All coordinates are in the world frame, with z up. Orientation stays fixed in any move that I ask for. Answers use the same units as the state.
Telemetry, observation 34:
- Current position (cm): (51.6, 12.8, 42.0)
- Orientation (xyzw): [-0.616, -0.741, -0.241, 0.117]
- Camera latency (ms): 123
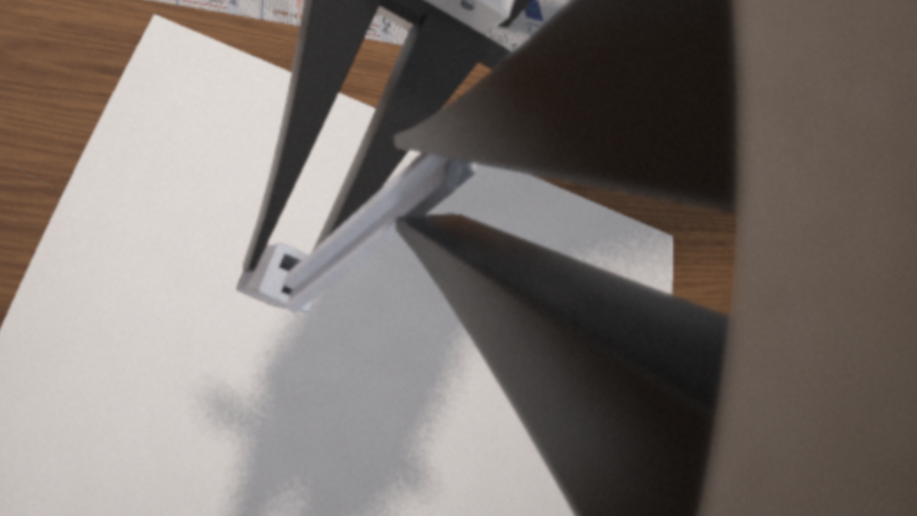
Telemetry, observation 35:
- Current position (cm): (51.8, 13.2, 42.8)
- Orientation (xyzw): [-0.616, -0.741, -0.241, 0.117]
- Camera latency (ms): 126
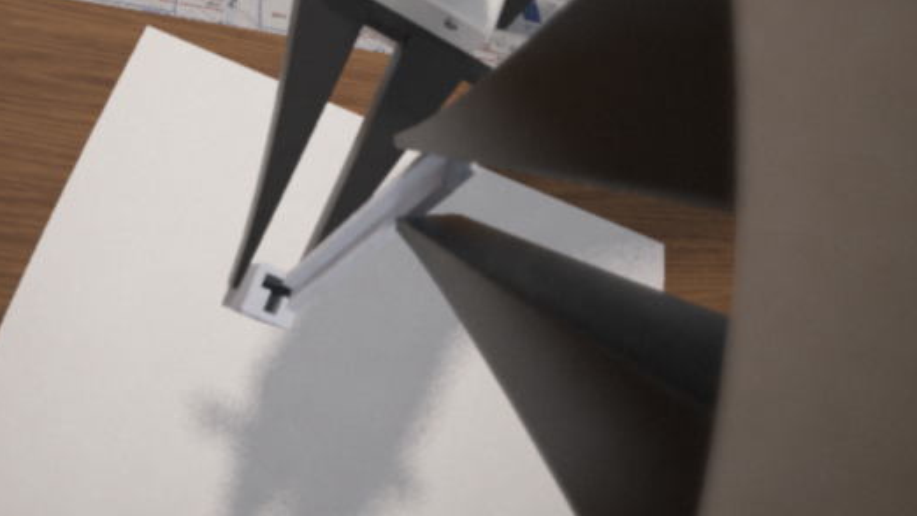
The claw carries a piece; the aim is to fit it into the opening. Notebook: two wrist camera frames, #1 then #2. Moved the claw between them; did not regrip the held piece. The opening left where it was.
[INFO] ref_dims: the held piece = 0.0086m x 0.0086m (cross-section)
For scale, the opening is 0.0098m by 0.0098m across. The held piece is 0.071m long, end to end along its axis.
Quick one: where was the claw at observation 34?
(51.6, 12.8, 42.0)
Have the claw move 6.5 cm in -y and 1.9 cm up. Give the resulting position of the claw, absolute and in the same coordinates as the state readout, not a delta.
(51.8, 6.7, 44.7)
